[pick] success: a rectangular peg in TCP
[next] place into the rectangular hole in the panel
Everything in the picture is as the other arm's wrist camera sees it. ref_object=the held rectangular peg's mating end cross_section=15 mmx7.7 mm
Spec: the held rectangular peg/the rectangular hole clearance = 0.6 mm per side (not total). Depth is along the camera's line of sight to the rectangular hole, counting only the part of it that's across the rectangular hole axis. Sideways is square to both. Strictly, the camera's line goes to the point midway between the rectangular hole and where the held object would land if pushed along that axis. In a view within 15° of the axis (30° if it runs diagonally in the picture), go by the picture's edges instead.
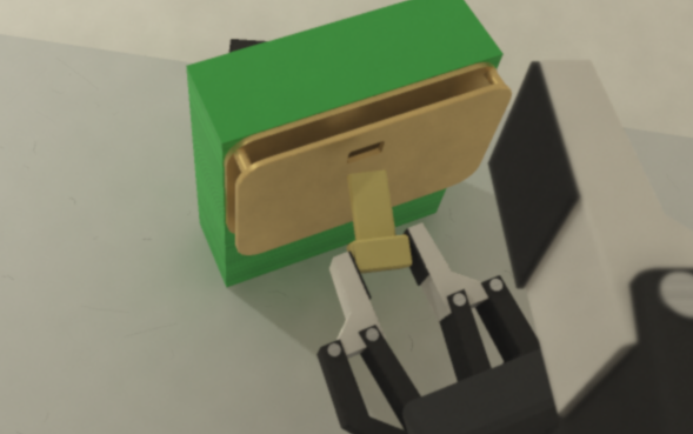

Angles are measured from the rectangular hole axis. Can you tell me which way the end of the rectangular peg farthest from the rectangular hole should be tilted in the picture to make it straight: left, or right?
Right
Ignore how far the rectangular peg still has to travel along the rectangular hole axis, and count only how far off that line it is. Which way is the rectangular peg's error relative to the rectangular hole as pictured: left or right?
Left
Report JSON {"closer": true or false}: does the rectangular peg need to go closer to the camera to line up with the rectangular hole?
{"closer": false}
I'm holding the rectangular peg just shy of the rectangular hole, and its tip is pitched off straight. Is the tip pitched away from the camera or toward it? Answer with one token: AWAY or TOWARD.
TOWARD
